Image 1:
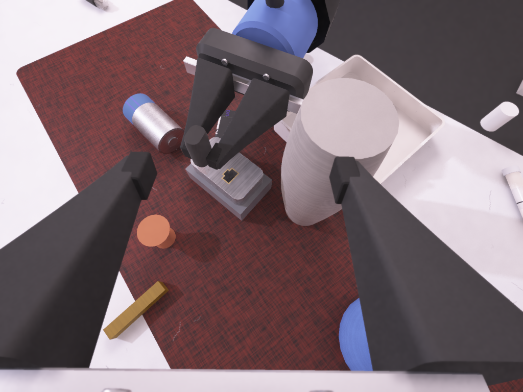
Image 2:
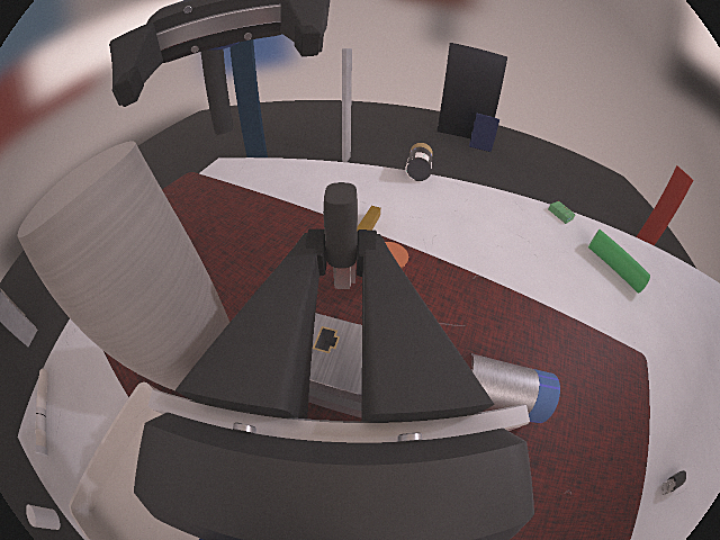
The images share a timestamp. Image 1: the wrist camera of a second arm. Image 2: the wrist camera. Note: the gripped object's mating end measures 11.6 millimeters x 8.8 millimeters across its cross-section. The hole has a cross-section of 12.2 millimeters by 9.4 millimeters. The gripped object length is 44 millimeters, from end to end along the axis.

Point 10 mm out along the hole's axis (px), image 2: (323, 330)
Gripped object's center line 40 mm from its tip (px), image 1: (195, 138)
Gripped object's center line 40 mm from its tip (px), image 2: (340, 202)
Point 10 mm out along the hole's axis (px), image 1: (229, 170)
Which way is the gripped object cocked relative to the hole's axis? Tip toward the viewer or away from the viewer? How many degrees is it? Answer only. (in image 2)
0°
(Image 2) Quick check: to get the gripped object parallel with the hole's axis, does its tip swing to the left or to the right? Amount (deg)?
0°
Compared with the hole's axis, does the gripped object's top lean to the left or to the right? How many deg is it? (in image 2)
0°
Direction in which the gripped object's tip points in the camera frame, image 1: [-0.01, 0.36, 0.93]
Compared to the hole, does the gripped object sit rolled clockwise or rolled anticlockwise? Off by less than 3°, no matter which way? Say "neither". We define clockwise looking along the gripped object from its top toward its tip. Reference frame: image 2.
Anticlockwise
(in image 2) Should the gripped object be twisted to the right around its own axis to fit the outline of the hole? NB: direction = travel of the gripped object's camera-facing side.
No
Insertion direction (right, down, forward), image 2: [-0.03, 0.67, 0.74]
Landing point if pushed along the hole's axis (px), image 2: (344, 317)
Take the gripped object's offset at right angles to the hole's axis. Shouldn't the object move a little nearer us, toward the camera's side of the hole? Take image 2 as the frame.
Yes
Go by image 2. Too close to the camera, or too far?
Too far.
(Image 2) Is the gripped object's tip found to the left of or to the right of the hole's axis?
Right
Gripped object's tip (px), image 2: (342, 278)
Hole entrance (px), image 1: (230, 175)
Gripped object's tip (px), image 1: (207, 167)
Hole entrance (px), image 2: (325, 339)
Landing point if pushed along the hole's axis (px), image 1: (213, 184)
